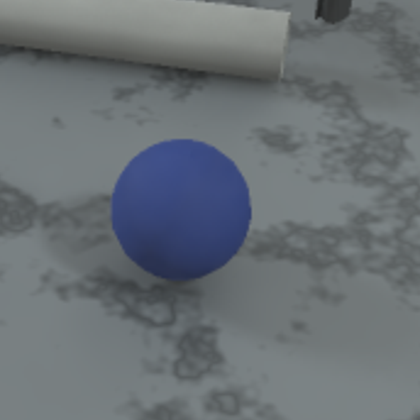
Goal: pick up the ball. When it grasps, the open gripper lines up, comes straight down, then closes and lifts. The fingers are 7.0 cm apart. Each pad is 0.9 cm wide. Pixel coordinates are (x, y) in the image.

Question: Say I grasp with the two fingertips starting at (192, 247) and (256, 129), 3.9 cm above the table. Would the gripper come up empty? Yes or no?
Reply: Yes
